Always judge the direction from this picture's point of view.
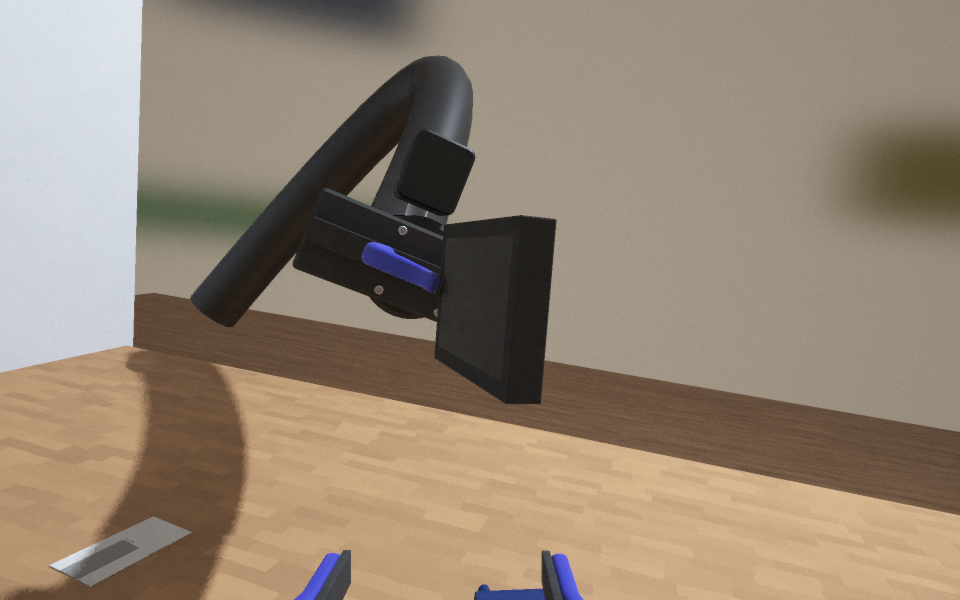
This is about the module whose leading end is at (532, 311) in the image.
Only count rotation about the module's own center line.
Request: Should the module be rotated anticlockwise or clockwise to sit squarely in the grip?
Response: Clockwise
